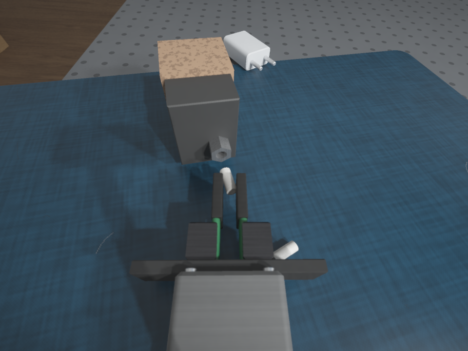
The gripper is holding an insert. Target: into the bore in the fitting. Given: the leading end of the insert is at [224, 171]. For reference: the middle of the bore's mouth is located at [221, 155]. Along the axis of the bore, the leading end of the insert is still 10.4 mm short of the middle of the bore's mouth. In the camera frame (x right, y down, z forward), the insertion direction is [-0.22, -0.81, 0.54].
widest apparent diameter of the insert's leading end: 11 px
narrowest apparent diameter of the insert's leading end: 6 px
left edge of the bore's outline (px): [216, 156]
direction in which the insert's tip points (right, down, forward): [-0.29, -0.78, 0.56]
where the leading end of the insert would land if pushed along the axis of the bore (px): [221, 158]
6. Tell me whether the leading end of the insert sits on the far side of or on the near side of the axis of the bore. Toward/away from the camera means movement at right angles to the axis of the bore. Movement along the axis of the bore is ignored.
far side
